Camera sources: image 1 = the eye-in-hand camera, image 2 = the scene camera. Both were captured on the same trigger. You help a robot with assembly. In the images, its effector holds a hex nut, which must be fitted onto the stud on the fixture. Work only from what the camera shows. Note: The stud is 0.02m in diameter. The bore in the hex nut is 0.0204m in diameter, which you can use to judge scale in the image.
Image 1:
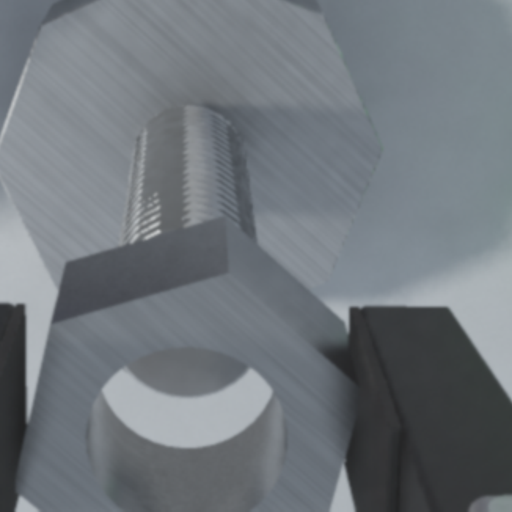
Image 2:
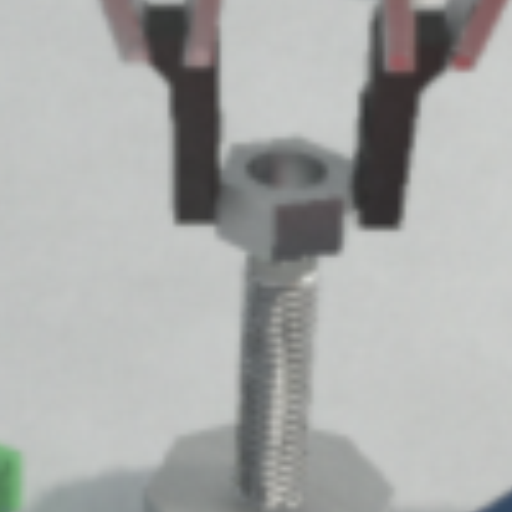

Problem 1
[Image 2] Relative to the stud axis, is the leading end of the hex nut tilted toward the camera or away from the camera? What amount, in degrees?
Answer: 0 degrees
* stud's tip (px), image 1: (187, 327)
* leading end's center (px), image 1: (187, 365)
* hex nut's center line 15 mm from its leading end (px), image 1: (186, 431)
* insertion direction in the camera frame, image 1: [-0.01, -0.21, 0.98]
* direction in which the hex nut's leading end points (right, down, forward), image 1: [-0.01, -0.22, 0.98]
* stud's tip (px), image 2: (282, 263)
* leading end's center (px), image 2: (283, 228)
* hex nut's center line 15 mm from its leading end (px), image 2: (286, 176)
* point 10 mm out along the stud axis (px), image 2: (284, 229)
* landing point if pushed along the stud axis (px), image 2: (281, 263)
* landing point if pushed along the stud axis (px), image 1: (188, 327)
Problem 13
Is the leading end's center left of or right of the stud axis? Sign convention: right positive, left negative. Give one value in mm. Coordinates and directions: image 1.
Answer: +0.1
